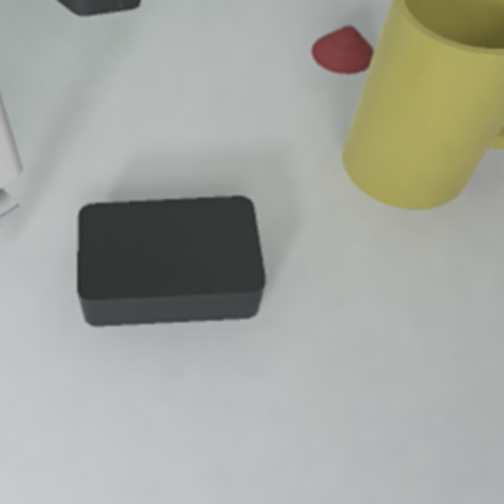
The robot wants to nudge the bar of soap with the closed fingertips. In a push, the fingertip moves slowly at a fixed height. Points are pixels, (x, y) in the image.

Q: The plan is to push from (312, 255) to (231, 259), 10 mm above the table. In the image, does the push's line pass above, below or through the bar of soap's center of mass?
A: Through it

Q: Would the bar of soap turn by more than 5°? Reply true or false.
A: false
